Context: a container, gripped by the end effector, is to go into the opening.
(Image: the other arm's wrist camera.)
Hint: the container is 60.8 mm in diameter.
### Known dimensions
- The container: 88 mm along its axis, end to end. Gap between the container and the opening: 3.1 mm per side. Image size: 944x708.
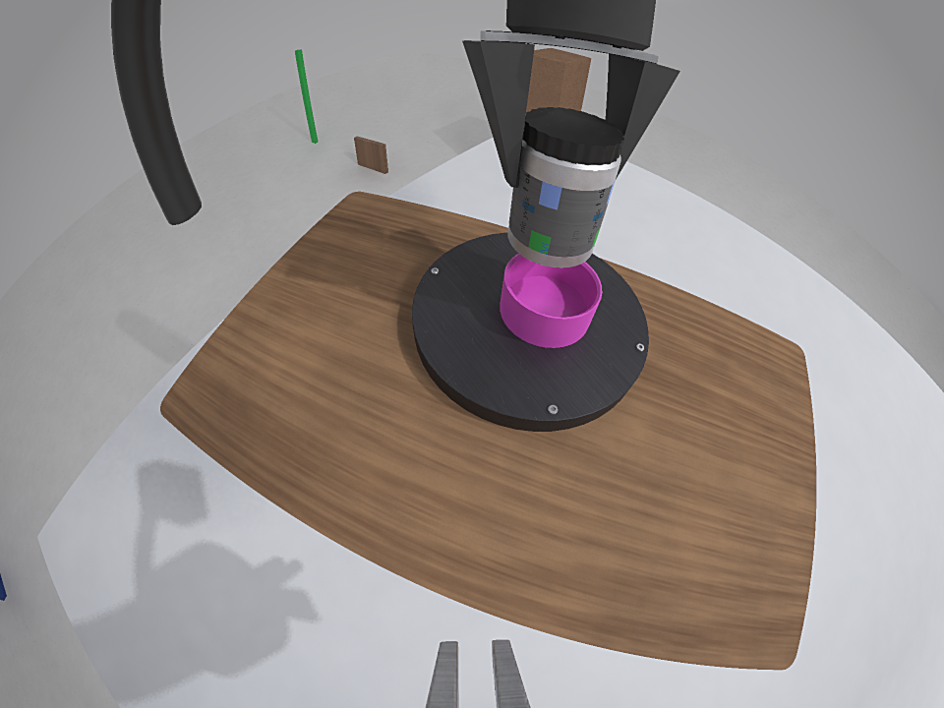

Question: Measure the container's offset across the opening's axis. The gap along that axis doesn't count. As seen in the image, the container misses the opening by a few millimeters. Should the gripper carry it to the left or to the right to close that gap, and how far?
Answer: To the right, 9.6 mm
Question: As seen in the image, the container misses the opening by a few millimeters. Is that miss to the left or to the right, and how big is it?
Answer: To the left, 9.6 mm
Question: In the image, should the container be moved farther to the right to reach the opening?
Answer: Yes
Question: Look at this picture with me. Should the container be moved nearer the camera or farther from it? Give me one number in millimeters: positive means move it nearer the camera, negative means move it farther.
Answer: +10.3 mm
